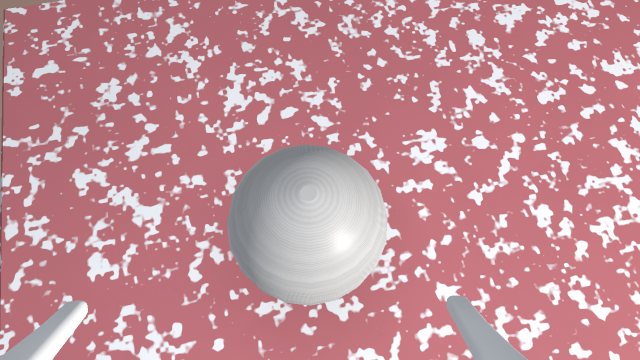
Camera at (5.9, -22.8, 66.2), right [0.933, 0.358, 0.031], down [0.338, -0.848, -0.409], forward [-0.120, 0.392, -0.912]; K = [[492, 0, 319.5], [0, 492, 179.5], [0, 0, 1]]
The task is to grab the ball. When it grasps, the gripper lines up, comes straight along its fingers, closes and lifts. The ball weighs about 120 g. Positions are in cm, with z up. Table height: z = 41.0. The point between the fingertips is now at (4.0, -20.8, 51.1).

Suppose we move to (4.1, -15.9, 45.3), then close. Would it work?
Yes.
